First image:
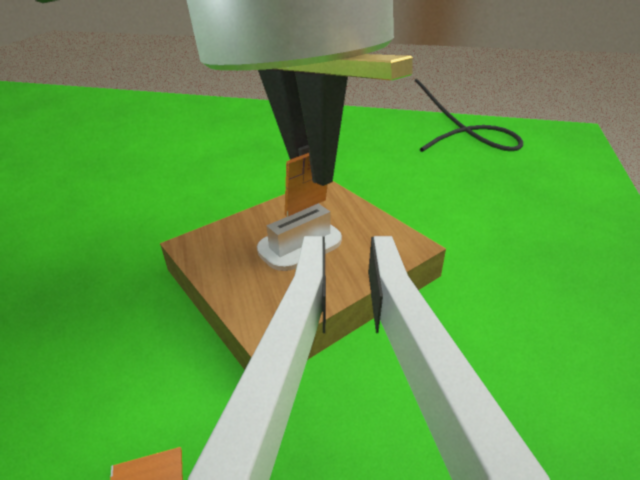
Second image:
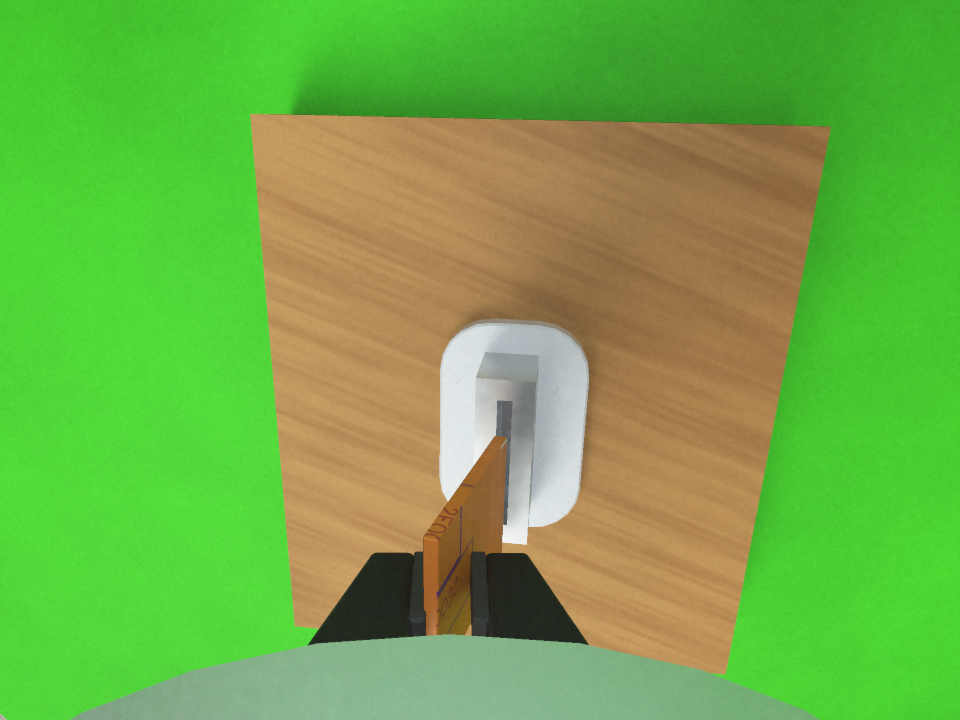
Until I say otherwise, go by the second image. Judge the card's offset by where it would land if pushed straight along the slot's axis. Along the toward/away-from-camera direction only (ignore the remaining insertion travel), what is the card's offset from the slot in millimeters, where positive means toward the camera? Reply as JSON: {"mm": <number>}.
{"mm": -4}

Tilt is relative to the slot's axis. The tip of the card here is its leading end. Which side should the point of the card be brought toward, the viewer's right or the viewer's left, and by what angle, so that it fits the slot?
The viewer's left, 11°

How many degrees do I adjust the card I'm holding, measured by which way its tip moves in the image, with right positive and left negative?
-11°
